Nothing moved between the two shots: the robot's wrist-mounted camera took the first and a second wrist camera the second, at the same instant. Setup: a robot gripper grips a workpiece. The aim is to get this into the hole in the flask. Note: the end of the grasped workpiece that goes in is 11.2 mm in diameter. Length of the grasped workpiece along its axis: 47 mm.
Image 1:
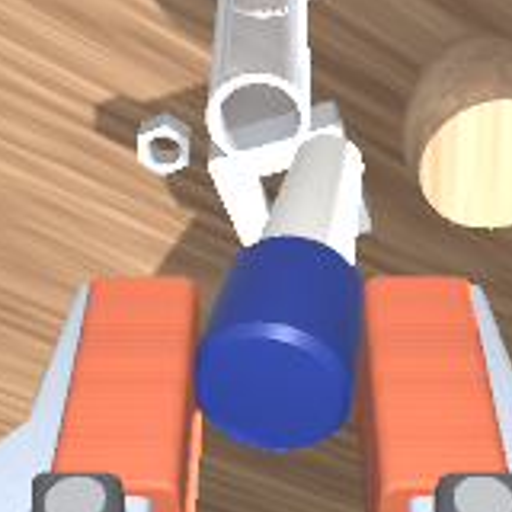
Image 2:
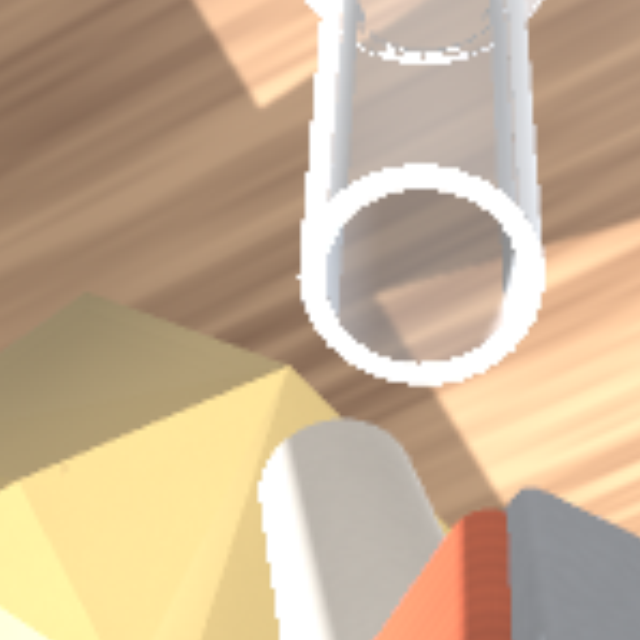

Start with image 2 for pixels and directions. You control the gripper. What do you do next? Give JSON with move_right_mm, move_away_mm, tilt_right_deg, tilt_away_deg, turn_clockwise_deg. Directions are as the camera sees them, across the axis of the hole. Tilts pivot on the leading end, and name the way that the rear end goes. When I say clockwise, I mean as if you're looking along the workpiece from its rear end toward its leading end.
{"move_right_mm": 4.5, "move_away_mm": -8.0, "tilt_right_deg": -10, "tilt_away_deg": 5, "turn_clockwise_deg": 0}
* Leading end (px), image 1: (328, 165)
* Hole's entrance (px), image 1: (258, 120)
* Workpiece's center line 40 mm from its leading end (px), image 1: (279, 352)
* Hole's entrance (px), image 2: (421, 279)
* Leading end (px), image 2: (337, 488)
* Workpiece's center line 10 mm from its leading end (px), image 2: (364, 580)
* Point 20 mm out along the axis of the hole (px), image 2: (420, 472)
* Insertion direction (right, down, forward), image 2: [0.00, -0.69, 0.73]
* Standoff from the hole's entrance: 10.2 mm
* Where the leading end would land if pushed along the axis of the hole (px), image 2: (342, 392)
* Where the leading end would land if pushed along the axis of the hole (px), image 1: (325, 123)
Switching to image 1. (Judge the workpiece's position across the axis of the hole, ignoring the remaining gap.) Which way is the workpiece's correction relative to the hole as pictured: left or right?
Left
